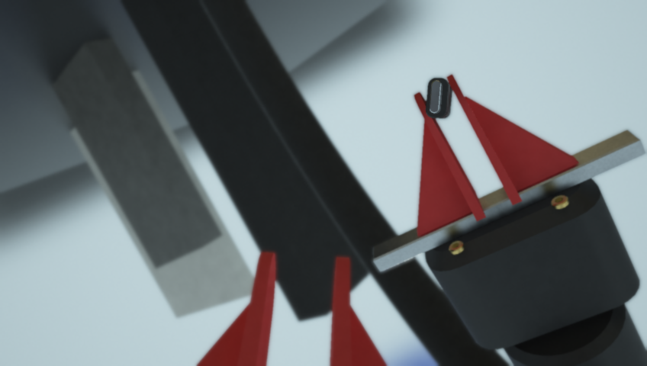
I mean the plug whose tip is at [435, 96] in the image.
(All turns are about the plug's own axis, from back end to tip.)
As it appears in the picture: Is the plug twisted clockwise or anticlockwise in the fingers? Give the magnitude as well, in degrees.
clockwise, 31°

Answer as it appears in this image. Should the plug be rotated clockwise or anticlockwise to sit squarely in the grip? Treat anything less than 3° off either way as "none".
anticlockwise

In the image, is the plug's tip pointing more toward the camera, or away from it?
toward

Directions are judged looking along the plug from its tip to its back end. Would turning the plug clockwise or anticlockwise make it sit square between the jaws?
anticlockwise

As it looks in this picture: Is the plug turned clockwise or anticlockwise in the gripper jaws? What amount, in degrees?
clockwise, 31°
